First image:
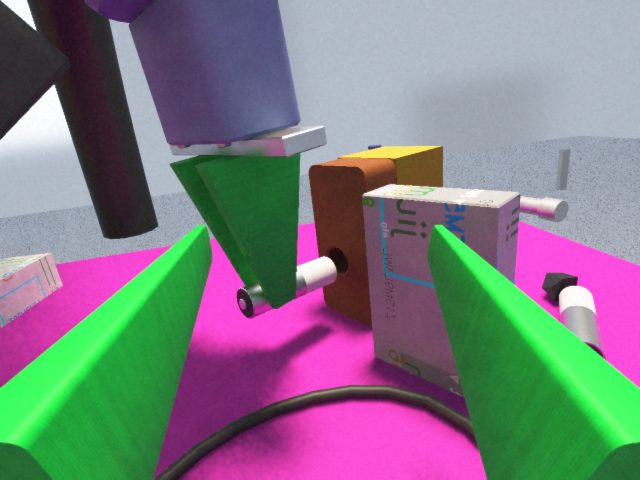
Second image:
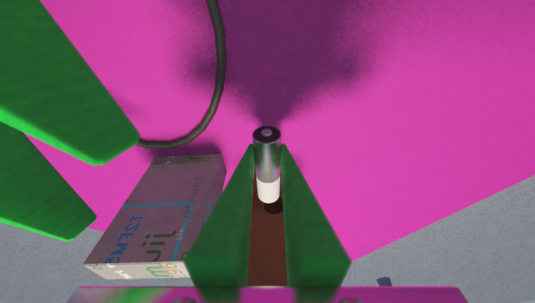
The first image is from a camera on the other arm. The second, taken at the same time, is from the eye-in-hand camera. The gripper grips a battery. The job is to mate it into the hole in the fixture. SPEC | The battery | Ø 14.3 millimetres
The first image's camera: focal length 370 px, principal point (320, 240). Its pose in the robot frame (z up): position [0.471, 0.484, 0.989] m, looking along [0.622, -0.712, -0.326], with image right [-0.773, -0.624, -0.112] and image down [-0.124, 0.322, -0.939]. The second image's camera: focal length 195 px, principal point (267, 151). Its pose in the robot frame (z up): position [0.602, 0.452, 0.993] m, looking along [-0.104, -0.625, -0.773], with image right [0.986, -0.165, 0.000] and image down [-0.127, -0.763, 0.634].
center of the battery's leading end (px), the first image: (327, 269)
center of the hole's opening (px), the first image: (336, 261)
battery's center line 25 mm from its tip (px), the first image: (289, 285)
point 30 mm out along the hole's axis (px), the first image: (293, 281)
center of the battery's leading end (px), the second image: (268, 194)
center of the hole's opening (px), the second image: (274, 203)
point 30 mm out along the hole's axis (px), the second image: (275, 173)
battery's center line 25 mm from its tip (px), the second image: (267, 168)
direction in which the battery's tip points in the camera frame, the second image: [0.02, 0.73, 0.68]
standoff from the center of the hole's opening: 10.3 mm
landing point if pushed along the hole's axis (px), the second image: (268, 203)
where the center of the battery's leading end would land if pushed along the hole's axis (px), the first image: (341, 263)
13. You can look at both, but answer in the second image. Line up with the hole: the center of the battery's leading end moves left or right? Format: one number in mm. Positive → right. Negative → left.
+3.7
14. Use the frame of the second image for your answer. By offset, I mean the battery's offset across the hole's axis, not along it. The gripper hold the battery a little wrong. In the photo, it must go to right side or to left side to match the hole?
Right side
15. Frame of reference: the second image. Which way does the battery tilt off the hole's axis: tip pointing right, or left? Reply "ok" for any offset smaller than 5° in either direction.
ok
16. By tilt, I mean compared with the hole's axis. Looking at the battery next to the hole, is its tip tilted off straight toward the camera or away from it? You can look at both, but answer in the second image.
Its tip is tilted off away from the camera.
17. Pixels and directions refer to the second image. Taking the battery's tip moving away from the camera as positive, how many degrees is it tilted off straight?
3.6°
